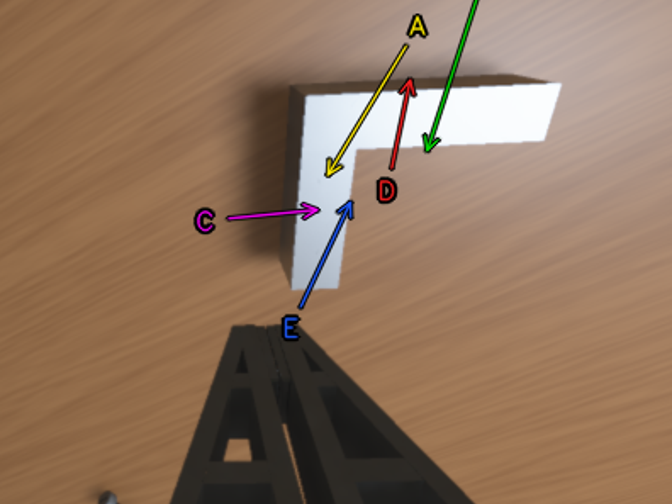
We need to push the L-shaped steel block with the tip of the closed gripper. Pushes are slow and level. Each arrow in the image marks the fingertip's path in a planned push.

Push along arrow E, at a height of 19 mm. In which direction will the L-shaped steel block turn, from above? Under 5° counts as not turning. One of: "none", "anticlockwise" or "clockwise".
none
